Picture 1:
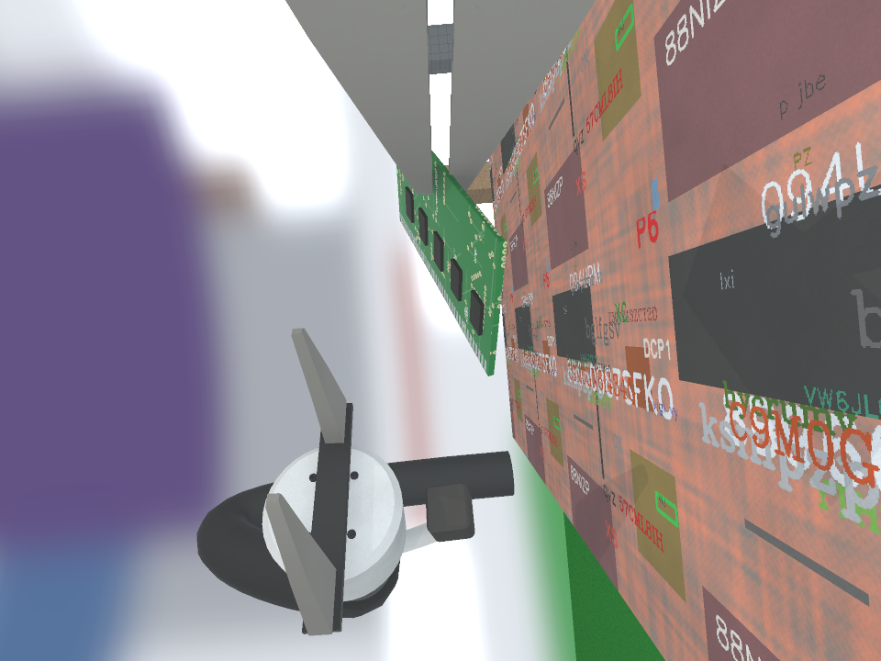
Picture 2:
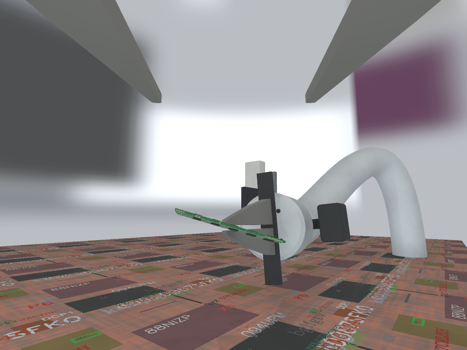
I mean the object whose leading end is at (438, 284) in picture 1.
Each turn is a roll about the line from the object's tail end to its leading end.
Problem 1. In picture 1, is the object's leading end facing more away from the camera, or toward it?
away
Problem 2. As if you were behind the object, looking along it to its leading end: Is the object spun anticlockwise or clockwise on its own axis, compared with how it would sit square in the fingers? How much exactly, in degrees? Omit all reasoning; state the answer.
19.3° anticlockwise
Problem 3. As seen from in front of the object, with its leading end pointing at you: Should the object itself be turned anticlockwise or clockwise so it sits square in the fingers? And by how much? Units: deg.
19.3° anticlockwise
